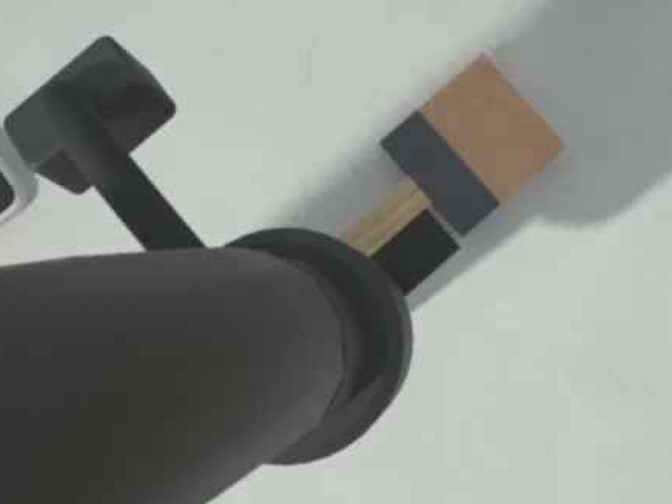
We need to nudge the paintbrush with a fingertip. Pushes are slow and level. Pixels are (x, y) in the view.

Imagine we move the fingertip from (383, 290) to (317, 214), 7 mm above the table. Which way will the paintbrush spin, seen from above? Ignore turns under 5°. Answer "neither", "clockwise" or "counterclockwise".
clockwise
